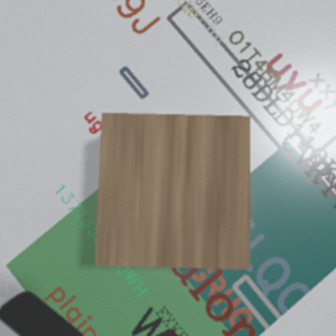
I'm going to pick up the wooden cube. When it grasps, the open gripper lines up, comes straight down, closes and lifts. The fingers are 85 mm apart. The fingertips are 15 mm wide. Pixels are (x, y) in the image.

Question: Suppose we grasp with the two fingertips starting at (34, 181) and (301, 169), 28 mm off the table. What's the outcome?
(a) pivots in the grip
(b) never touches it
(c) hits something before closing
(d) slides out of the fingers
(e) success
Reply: e
